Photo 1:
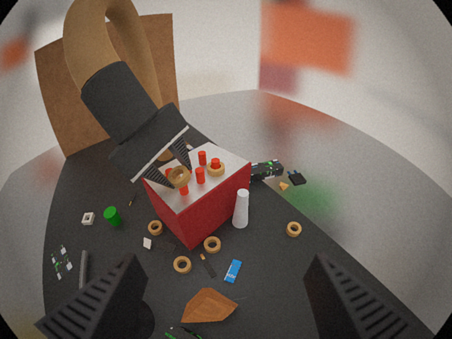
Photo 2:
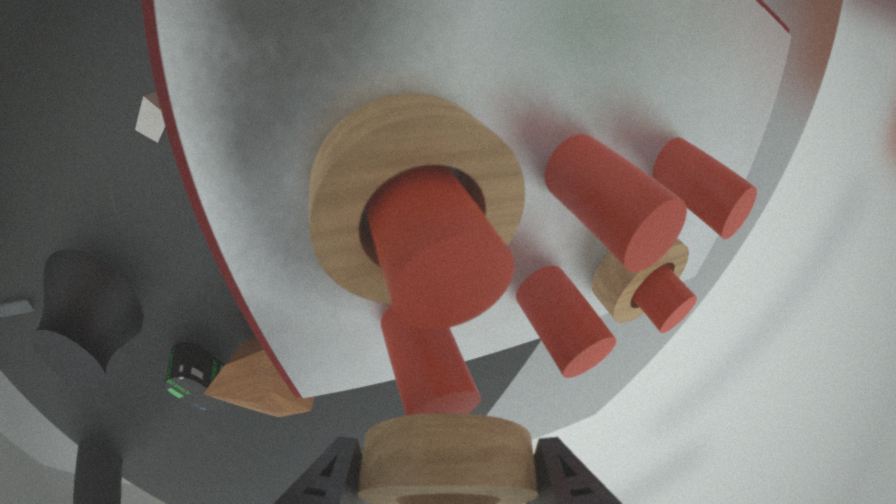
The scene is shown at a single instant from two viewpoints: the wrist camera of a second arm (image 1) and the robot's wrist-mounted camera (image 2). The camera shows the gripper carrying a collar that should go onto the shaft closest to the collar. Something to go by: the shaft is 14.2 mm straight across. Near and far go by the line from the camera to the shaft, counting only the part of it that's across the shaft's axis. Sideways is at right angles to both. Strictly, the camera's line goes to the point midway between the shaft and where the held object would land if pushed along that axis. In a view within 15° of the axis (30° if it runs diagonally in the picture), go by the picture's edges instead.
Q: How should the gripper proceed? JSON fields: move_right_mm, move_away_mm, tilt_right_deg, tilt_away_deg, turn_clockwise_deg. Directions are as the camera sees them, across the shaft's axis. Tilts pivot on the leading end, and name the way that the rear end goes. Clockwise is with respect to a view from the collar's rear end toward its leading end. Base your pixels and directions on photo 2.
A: {"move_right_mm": 1.7, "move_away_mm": -2.3, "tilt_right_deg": 19, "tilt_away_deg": 5, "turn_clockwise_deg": 0}
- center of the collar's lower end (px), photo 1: (181, 178)
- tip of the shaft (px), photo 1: (181, 180)
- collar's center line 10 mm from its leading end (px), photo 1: (177, 174)
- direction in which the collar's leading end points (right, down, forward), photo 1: [0.25, 0.60, 0.76]
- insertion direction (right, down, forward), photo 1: [0.00, 0.78, 0.62]
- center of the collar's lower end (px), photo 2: (448, 444)
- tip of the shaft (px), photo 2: (445, 410)
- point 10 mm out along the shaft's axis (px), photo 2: (463, 458)
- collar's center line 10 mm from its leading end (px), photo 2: (448, 496)
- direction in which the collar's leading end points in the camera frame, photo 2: [0.00, -0.62, 0.78]
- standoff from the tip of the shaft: 6 mm
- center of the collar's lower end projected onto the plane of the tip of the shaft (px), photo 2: (437, 417)
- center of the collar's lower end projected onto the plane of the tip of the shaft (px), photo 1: (181, 182)
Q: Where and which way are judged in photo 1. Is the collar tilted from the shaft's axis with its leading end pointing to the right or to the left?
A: right
